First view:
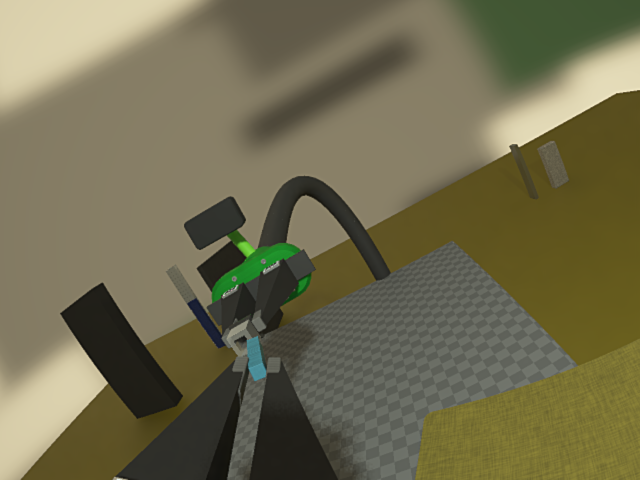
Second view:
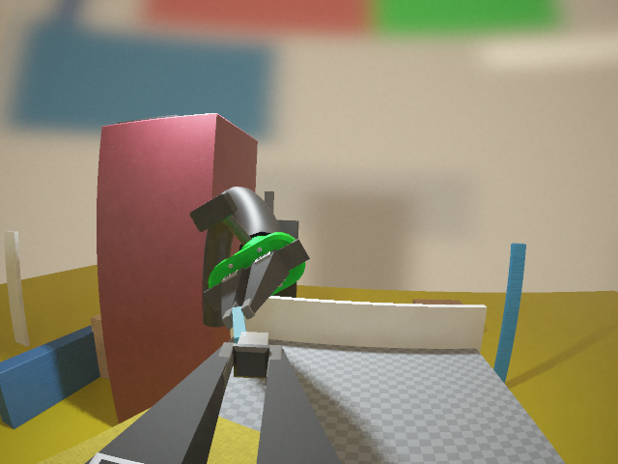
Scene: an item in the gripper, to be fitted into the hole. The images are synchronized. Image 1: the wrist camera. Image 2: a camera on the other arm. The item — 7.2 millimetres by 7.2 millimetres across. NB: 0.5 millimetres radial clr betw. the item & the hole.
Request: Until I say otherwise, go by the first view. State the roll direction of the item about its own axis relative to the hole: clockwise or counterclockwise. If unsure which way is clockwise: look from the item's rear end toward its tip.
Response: clockwise
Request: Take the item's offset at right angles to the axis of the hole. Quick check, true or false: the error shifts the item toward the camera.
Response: True
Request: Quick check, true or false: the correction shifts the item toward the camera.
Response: False
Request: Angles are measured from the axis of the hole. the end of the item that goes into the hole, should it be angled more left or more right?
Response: right
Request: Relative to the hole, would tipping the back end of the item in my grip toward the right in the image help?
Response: No
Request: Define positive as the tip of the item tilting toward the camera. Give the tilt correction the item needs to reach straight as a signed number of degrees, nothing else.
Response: 9
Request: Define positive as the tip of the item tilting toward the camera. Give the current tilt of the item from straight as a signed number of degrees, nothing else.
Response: -9
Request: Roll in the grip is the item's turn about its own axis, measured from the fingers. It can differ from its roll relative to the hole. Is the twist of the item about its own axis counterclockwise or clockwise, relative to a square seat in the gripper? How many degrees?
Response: 22° counterclockwise
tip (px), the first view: (254, 343)
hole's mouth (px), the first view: (242, 343)
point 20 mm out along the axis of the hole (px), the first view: (237, 357)
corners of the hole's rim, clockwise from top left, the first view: (233, 341), (244, 335), (251, 345), (240, 351)
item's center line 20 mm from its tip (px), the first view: (255, 353)
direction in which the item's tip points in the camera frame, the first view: [-0.21, 0.01, 0.98]
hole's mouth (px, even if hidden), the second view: (255, 344)
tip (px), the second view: (241, 342)
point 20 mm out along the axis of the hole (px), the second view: (258, 330)
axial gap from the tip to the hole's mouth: 5.4 mm
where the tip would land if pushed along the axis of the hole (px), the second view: (240, 346)
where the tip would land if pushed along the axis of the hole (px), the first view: (255, 340)
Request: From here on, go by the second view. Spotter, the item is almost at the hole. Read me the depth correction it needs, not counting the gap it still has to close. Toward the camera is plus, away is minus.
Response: +4.0 mm
